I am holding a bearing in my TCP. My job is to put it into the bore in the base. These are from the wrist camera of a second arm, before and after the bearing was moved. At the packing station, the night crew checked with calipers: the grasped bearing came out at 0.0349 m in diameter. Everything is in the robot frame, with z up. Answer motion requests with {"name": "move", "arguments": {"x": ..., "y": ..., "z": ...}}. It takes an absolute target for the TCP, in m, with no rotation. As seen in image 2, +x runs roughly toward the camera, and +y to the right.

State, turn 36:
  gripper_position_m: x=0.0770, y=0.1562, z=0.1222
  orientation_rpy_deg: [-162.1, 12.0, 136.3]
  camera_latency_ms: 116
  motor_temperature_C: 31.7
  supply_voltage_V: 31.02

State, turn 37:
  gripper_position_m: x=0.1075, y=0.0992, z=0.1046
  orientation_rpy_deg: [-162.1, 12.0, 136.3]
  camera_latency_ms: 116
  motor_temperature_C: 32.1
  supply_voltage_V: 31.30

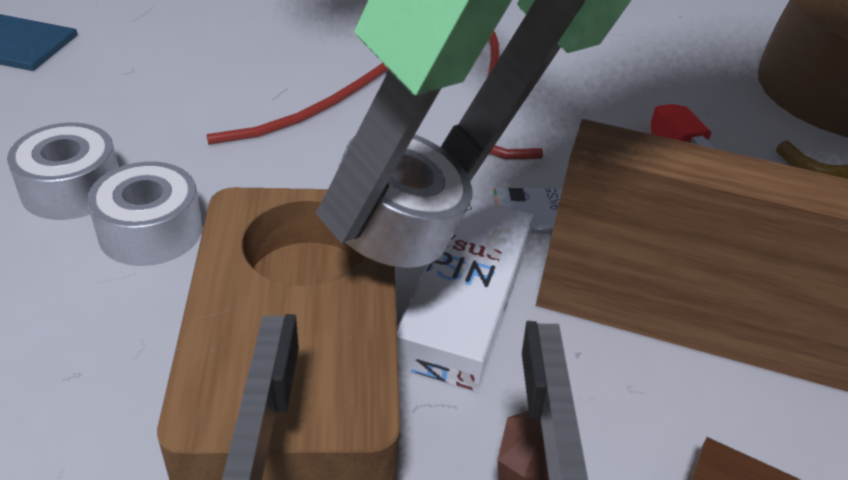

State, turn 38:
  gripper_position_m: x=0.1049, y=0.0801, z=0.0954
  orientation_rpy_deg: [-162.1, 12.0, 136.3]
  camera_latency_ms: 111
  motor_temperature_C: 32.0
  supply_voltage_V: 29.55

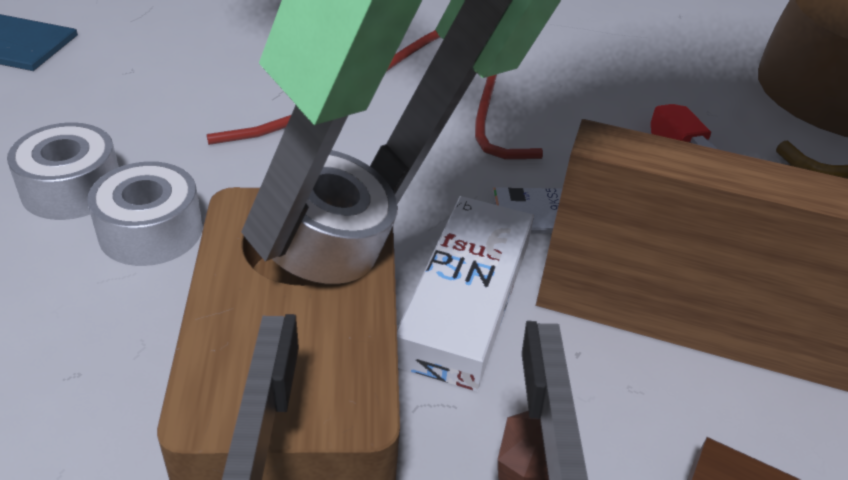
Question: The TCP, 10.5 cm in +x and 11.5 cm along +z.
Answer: {"name": "move", "arguments": {"x": 0.2099, "y": 0.0801, "z": 0.2104}}
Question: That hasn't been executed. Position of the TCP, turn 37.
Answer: x=0.1075, y=0.0992, z=0.1046
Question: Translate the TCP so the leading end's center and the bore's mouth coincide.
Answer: {"name": "move", "arguments": {"x": 0.1007, "y": 0.0764, "z": 0.0900}}
